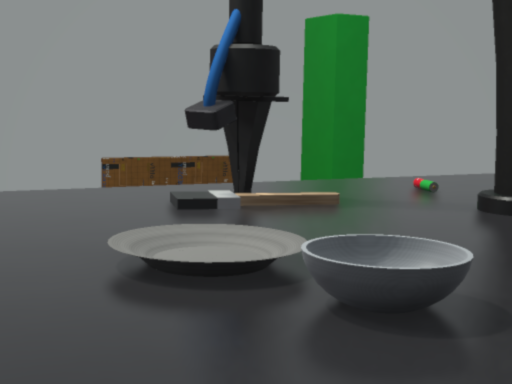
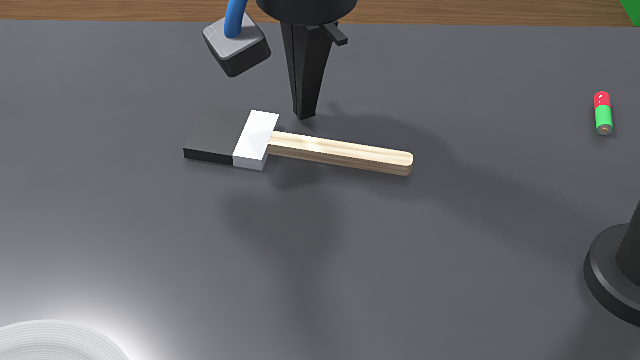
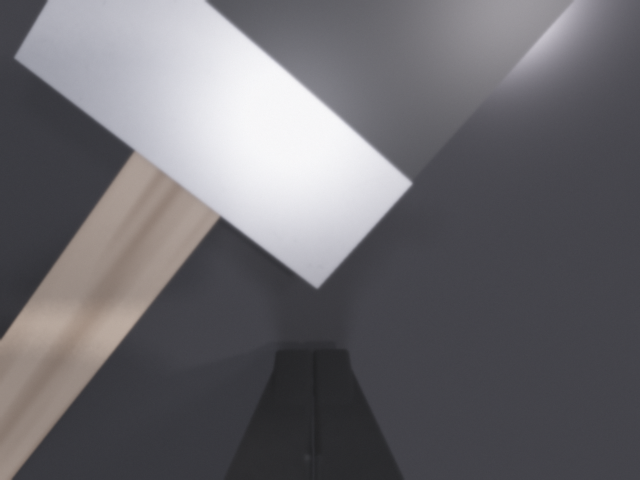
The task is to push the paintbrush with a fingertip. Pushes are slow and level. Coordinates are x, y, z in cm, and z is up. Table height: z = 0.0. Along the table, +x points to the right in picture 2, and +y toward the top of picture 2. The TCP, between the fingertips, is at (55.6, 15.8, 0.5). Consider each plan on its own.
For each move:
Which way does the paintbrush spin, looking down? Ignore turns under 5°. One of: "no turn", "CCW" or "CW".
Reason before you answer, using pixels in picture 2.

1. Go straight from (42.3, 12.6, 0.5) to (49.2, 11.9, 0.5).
Center of mass: (271, 142)
Path: (156, 133) to (232, 139)
The line of the push goes through the center of mass.
That leaves almost no lever to turn it.
Answer: no turn

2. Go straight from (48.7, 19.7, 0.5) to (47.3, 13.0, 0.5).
Center of mass: (271, 142)
Path: (233, 86) to (212, 131)
Looking along the push, its line passes 5.6 cm right of the center of mass.
Pushing on the right turns it counterclockwise.
Answer: CCW

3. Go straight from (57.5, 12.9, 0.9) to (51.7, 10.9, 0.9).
Center of mass: (271, 142)
Path: (324, 131) to (259, 145)
Looking along the push, its line passes 0.3 cm left of the center of mass.
The fingertip meets that side 59° from head-on, so it slides along it, and the force ends up left of the center of mass.
That turns it clockwise.
Answer: CW

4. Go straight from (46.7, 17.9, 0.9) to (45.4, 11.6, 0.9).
Center of mass: (271, 142)
Path: (211, 94) to (189, 137)
Looking along the push, its line passes 7.2 cm right of the center of mass.
Pushing on the right turns it counterclockwise.
Answer: CCW

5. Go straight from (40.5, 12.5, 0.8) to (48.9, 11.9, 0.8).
Center of mass: (271, 142)
Path: (136, 130) to (228, 137)
The line of the push goes through the center of mass.
That leaves almost no lever to turn it.
Answer: no turn

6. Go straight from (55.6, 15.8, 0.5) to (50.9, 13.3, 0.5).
Center of mass: (271, 142)
Path: (304, 113) to (252, 130)
Looking along the push, its line passes 2.4 cm right of the center of mass.
Pushing on the right turns it counterclockwise.
Answer: CCW

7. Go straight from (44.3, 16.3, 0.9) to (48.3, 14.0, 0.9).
Center of mass: (271, 142)
Path: (183, 104) to (224, 121)
Looking along the push, its line passes 0.1 cm right of the center of mass.
That leaves almost no lever to turn it.
Answer: no turn
